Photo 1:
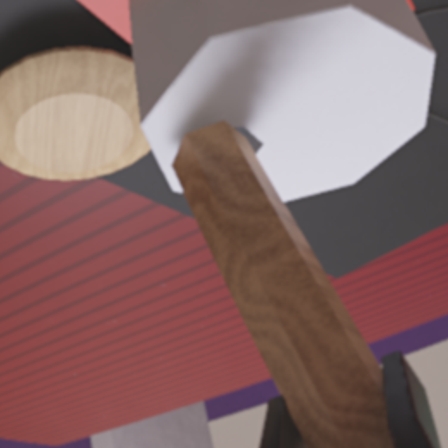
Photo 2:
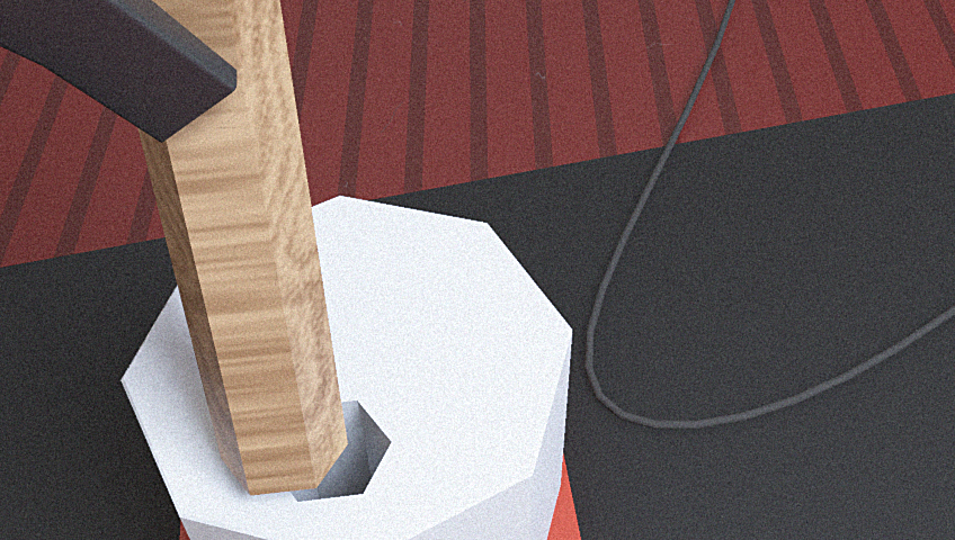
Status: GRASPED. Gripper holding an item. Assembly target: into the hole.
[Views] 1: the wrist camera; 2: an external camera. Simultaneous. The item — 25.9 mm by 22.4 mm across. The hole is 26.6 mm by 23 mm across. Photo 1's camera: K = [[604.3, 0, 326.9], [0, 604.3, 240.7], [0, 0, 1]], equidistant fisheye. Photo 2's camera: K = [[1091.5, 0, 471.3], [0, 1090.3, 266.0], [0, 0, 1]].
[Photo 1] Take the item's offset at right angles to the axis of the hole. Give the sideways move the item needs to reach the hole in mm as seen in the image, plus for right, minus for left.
+5.2 mm
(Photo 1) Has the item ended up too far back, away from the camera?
No
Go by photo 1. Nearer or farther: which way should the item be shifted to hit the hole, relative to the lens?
Farther
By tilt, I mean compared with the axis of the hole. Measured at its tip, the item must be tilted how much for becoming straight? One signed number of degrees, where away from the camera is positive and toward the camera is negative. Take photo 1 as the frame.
-6°
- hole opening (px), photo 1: (225, 151)
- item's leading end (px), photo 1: (208, 151)
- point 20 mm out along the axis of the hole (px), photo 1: (236, 201)
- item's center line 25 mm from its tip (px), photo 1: (238, 208)
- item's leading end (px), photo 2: (284, 451)
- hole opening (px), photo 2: (328, 449)
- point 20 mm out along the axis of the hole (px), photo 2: (315, 395)
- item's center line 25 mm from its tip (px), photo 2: (266, 358)
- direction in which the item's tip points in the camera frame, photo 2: [0.04, 0.81, 0.59]
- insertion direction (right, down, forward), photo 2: [0.02, 0.66, 0.75]
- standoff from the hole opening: 3.7 mm
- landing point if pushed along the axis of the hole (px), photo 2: (287, 460)
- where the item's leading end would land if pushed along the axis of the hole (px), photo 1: (206, 142)
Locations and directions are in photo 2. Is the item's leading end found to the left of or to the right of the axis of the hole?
left
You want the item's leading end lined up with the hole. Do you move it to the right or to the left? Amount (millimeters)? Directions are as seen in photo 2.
8.7 mm right
